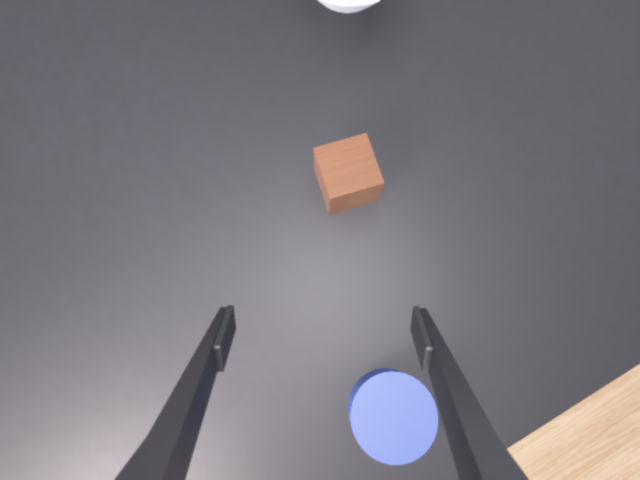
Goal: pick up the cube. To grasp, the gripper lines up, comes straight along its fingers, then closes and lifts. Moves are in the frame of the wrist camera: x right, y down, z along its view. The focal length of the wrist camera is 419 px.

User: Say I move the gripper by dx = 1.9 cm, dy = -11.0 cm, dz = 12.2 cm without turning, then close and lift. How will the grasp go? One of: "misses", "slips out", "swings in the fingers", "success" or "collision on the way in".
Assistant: misses
